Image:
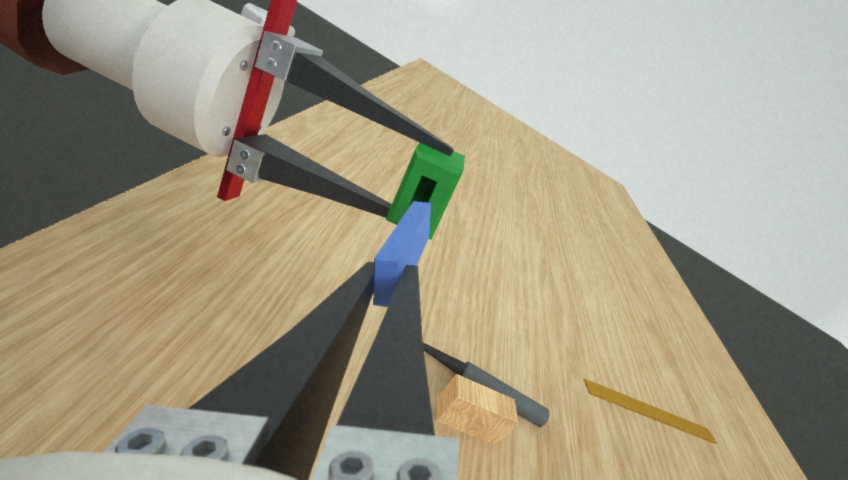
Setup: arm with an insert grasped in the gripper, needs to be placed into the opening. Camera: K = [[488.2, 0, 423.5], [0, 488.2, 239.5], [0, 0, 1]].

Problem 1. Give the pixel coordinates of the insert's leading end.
(421, 219)
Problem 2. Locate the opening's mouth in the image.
(423, 193)
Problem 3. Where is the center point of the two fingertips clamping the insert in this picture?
(393, 268)
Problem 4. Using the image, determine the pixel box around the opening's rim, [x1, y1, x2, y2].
[409, 175, 437, 211]
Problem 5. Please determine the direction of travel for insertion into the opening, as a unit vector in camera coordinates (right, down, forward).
[0.09, -0.35, 0.93]
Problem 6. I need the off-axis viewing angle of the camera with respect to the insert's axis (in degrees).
19°
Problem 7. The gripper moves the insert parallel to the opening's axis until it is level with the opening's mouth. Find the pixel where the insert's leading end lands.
(426, 202)
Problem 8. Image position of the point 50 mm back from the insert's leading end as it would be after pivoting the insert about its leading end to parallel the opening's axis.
(405, 268)
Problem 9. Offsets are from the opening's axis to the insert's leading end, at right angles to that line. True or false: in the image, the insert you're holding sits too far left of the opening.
False
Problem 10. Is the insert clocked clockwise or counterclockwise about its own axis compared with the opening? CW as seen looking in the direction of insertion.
Counterclockwise
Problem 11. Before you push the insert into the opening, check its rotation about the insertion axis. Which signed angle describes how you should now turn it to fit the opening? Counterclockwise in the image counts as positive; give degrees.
-20°
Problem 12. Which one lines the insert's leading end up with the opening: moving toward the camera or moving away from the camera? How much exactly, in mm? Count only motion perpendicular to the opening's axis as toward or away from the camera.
Toward, 3.6 mm
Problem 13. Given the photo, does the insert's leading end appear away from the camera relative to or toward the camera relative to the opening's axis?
Away
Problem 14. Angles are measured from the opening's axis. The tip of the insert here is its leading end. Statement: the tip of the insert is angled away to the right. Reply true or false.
true
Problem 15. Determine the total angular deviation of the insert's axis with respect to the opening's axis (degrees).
4°
